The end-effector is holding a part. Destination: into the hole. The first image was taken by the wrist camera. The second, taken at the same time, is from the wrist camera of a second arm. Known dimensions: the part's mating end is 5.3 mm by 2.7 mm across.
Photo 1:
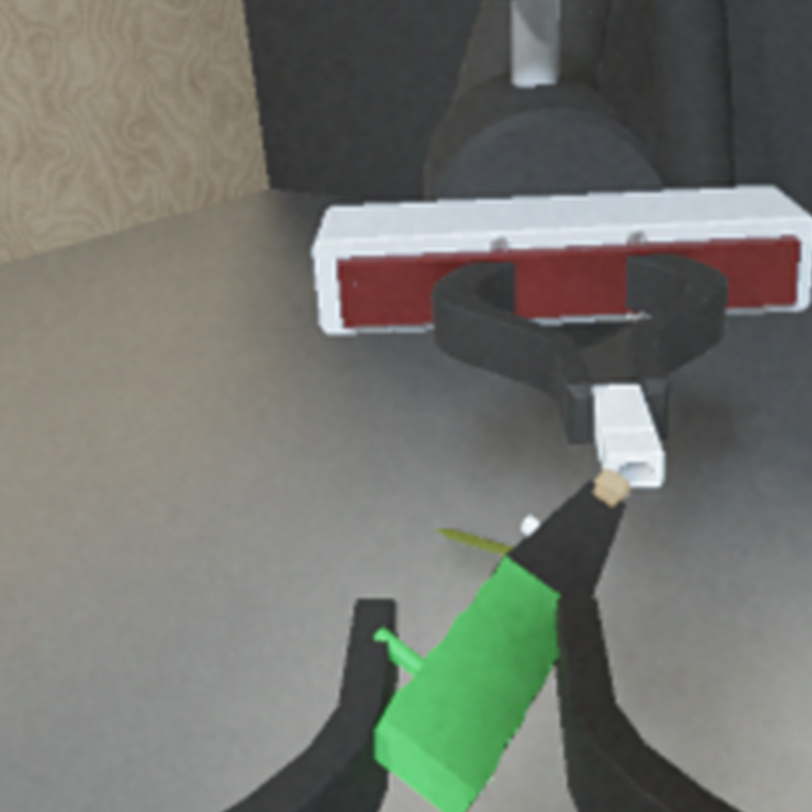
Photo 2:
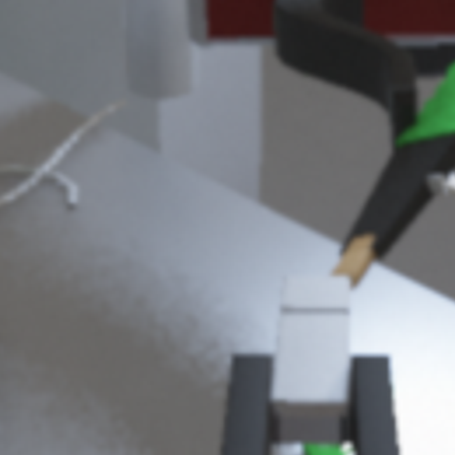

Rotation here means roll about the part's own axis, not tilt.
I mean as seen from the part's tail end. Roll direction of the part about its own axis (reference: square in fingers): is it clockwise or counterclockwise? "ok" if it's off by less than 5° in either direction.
Clockwise
